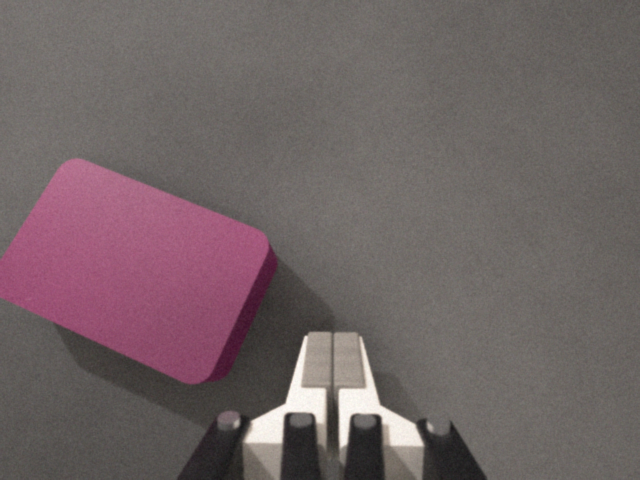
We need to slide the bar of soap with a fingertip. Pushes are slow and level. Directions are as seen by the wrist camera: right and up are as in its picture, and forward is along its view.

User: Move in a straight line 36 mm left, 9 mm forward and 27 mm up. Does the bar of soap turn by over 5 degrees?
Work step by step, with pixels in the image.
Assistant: The push goes from (333, 363) to (228, 278).
In the image, it goes mostly left.
The center of mass is at (145, 270). Projected to the push's height, it's at (149, 272).
The push's line passes above the center of mass.
Pushing left, above the center of mass, turns it counterclockwise.
Answer: Yes.

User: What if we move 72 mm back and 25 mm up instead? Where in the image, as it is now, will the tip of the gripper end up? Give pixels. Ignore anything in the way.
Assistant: (347, 335)

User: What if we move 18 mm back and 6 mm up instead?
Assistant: (335, 359)
